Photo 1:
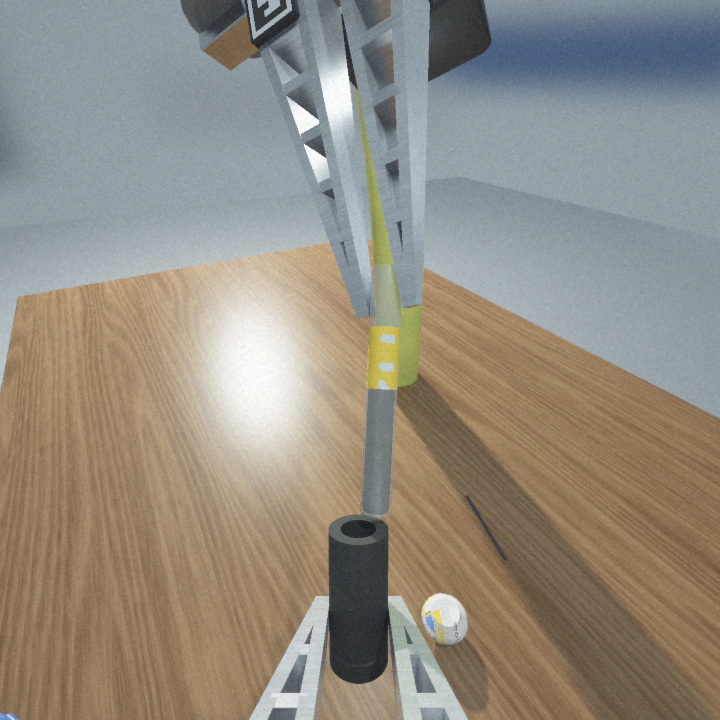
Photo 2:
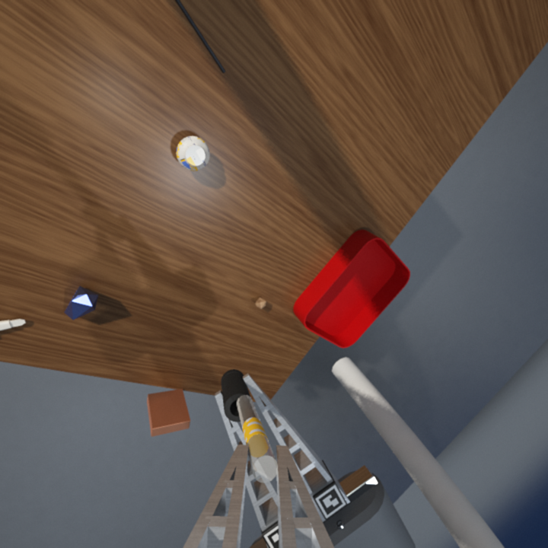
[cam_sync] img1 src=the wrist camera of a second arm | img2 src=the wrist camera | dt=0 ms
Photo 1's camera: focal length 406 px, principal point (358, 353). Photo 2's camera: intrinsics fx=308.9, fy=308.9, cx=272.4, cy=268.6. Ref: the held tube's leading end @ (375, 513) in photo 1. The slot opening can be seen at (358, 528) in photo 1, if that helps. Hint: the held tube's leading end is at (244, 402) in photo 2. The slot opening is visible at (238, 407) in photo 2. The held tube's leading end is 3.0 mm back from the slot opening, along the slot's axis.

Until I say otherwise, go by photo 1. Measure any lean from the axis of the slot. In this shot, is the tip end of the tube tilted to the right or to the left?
It's tilted to the left.

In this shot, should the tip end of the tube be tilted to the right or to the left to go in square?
It should be tilted to the right.

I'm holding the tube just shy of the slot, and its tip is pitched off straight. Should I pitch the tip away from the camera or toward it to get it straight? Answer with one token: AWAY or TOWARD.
AWAY

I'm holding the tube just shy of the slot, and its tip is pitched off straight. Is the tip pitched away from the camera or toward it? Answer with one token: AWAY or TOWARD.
TOWARD

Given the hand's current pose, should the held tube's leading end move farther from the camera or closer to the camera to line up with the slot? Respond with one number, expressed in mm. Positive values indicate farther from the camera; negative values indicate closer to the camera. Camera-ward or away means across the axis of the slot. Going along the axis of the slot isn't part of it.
-2

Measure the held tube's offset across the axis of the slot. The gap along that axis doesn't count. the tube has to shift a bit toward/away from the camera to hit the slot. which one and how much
toward, 2 mm
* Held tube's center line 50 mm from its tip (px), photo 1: (384, 335)
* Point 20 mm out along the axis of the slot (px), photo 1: (358, 457)
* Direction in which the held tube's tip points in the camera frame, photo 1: [-0.05, 1.00, -0.06]
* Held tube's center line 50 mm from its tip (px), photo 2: (257, 443)
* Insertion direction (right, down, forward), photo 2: [-0.21, -0.05, 0.98]
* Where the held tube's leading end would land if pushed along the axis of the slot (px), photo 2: (243, 399)
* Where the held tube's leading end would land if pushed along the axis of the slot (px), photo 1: (375, 524)
